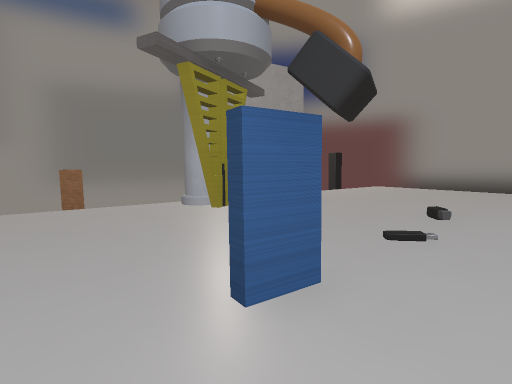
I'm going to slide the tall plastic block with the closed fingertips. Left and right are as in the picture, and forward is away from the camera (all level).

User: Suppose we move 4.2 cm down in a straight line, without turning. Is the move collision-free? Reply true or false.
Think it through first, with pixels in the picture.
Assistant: Path of the gripper's tip: [220, 206] to [222, 263]
Height above the table: 5.4 cm to 1.1 cm
After 3.5 cm, the body of the gripper hits the tall plastic block at [226, 111].
Answer: false
